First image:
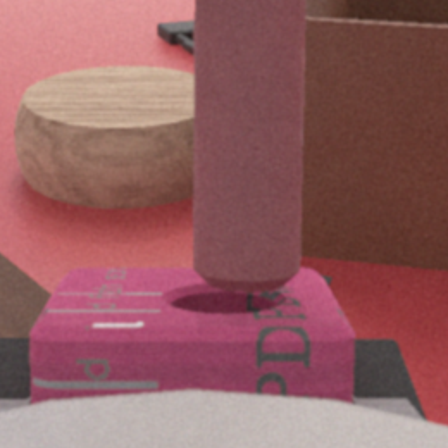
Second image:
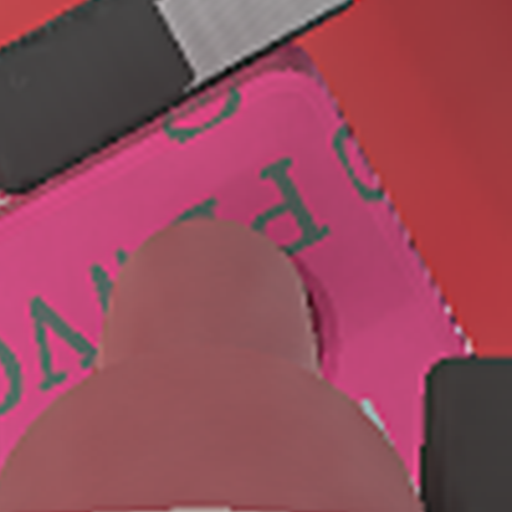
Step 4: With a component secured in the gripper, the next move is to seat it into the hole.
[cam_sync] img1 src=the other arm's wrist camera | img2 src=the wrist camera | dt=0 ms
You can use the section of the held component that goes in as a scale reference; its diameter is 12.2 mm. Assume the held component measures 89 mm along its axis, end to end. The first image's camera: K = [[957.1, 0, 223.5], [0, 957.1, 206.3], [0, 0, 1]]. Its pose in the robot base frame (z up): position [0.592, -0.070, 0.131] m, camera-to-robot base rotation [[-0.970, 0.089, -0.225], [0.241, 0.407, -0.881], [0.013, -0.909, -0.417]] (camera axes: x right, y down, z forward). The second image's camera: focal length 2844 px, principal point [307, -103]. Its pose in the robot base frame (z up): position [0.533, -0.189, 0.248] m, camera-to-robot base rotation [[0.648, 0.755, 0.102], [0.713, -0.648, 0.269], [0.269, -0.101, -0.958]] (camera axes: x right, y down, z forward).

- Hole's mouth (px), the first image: [223, 297]
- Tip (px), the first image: [246, 283]
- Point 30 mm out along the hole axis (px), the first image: [226, 33]
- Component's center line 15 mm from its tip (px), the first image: [248, 153]
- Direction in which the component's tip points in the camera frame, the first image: [-0.01, 0.99, 0.16]
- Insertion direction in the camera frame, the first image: [-0.01, 0.99, 0.16]
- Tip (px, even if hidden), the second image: [208, 313]
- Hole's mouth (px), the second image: [224, 346]
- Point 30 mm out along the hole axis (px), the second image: [225, 453]
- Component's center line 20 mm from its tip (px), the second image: [206, 377]
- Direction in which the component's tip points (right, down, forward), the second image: [-0.03, -0.03, 1.00]
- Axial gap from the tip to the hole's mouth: 2 mm
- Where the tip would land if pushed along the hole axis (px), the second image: [208, 308]
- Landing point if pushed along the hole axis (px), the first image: [246, 298]
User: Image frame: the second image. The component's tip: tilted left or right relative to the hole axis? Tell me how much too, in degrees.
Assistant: 0.0°
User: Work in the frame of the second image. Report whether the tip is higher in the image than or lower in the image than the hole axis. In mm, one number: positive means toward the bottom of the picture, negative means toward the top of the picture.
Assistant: -2
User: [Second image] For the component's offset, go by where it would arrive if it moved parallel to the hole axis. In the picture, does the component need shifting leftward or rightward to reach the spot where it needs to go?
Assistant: It needs shifting rightward.
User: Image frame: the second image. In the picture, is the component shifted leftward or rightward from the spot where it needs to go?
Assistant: It's shifted leftward.
